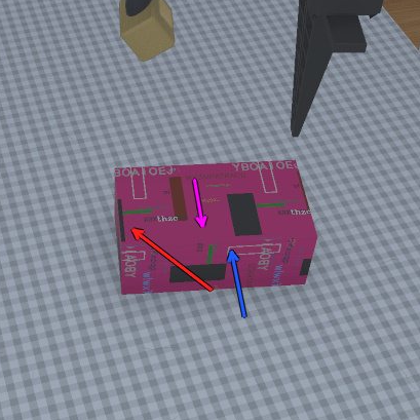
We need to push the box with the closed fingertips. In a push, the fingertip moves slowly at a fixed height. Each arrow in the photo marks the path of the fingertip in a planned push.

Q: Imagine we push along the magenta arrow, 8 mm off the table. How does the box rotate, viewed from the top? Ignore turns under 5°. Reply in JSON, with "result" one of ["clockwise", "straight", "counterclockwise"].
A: {"result": "straight"}
